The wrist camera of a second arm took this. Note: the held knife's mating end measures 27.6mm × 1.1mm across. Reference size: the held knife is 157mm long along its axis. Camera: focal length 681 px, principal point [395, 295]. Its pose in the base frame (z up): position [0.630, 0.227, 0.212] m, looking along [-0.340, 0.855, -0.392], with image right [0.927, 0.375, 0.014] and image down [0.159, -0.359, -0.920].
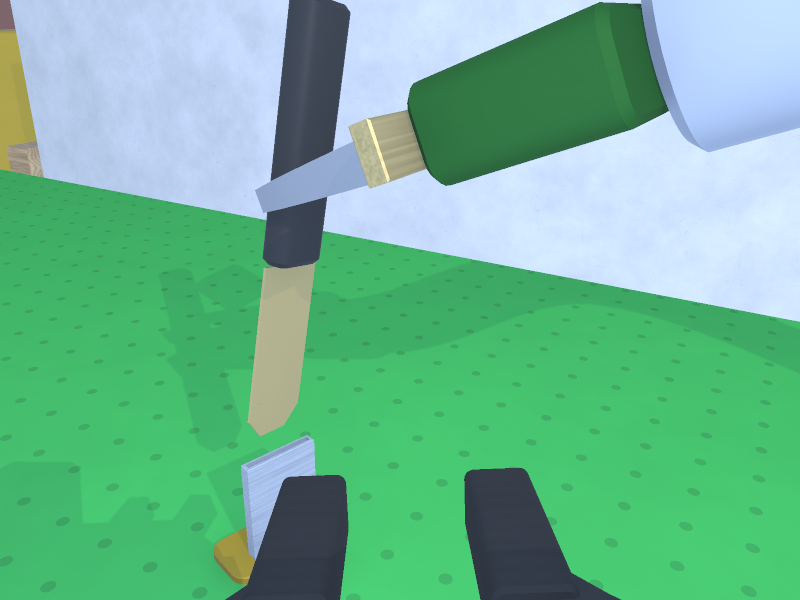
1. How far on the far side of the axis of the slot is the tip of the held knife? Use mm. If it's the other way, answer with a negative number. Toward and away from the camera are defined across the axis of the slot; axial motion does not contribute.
-2.1
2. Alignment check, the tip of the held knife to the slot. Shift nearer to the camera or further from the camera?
Further
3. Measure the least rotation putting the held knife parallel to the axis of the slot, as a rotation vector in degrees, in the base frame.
[10, -5, 0]
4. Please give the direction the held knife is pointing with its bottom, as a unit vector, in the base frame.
[-0.08, -0.17, -0.98]
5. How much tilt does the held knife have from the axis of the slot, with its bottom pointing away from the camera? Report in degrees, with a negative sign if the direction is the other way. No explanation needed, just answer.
-6
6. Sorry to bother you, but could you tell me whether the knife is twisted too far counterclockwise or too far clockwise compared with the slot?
Counterclockwise
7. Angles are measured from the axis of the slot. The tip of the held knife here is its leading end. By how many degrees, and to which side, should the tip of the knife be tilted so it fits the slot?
9° to the right
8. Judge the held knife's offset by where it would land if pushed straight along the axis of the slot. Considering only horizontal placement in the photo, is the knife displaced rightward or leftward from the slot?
It's displaced leftward.
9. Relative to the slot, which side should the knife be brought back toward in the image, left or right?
Right
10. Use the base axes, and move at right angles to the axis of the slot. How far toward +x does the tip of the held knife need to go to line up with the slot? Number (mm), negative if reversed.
0.6
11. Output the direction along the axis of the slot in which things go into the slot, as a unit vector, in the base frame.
[0.00, 0.00, -1.00]
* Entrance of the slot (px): [278, 451]
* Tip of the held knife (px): [271, 430]
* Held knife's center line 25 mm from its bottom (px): [278, 371]
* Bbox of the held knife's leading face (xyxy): [259, 424, 283, 436]
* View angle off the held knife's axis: 62 degrees
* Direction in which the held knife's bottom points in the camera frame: [-0.15, 0.95, 0.27]
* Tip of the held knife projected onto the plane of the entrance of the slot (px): [273, 455]
